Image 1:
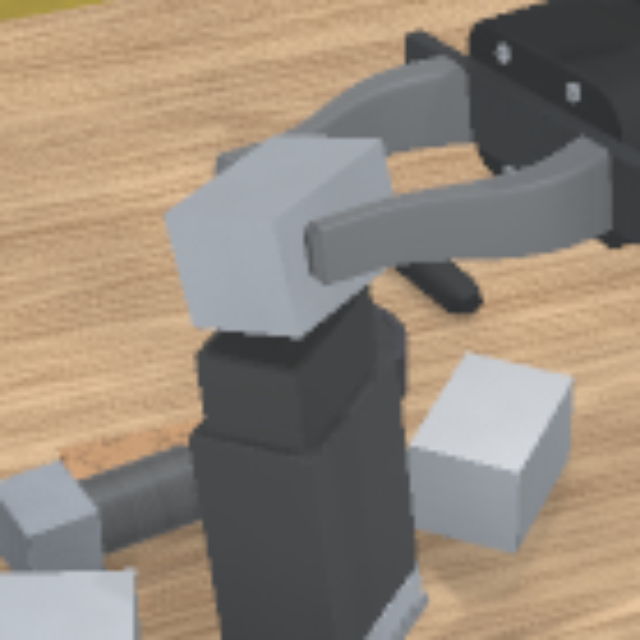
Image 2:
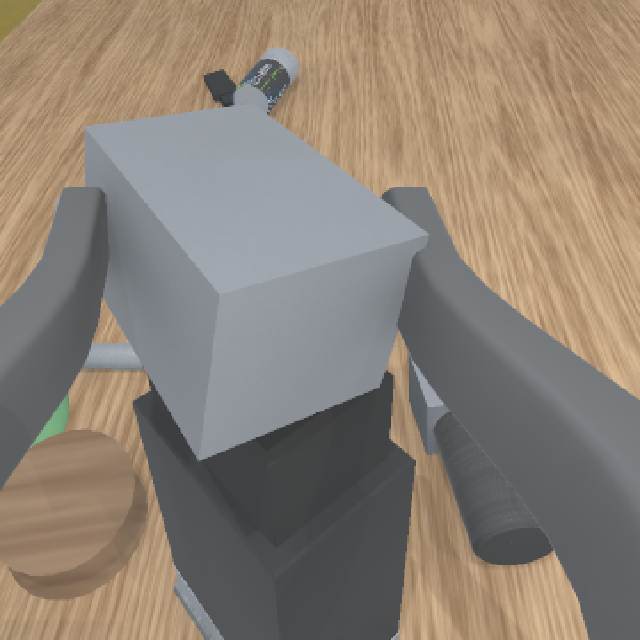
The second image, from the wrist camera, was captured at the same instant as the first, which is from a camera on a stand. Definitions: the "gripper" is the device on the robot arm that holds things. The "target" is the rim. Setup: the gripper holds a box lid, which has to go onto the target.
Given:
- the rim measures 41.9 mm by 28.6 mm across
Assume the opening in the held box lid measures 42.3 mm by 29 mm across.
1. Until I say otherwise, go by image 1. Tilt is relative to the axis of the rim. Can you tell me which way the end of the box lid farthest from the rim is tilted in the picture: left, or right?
Left
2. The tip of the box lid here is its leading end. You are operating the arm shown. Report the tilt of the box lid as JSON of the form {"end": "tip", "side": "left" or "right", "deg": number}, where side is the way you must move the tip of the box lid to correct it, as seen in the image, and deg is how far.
{"end": "tip", "side": "left", "deg": 6}
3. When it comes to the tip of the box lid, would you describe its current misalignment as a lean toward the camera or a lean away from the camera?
Toward
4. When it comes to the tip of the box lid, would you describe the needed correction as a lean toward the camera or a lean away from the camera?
Away
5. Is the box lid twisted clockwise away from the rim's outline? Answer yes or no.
Yes
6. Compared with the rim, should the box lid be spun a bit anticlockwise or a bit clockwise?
anticlockwise
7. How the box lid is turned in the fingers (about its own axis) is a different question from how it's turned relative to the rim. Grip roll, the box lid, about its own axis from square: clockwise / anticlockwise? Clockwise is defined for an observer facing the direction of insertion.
anticlockwise
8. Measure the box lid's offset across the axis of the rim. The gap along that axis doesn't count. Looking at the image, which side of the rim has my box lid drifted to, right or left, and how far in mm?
Right, 5.2 mm
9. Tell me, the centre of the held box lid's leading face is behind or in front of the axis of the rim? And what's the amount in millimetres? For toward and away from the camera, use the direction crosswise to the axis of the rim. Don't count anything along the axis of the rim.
in front, 3.9 mm
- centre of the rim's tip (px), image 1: (283,319)
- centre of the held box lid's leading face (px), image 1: (300,290)
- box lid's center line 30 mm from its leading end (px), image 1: (273,177)
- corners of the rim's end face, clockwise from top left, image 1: (271,265), (370,284), (295,375), (194,355)
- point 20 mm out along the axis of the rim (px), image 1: (274,251)
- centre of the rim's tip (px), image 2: (255,349)
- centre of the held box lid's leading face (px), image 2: (220,324)
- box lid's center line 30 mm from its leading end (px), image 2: (239,177)
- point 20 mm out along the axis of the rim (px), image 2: (247,266)
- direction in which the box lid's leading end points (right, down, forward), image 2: [-0.08, 0.85, 0.52]
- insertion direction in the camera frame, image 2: [0.11, 0.83, 0.54]
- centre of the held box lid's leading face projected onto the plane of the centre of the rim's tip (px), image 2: (226,364)
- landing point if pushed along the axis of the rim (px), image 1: (304,325)
